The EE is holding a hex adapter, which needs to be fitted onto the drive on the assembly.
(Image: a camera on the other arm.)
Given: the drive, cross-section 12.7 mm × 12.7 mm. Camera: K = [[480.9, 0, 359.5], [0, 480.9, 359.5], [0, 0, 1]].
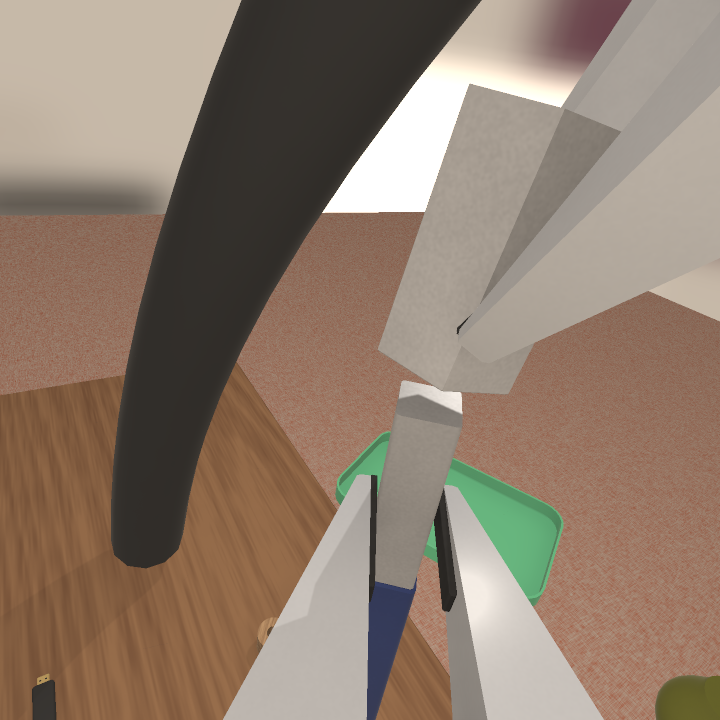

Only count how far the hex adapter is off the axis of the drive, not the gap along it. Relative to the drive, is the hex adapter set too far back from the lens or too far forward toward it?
Too far back from the lens, 2 mm.
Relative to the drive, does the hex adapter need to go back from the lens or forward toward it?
Forward toward the lens, 2 mm.
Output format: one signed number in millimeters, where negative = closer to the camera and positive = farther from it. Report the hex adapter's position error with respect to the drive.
2
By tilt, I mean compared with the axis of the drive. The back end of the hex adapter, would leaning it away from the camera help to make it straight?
No
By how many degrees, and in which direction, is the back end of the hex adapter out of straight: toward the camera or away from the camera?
5°, away from the camera
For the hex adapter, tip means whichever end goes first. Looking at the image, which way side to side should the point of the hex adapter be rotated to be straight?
Right
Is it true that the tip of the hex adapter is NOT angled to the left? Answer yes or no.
no
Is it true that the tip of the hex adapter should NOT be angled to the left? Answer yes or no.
yes
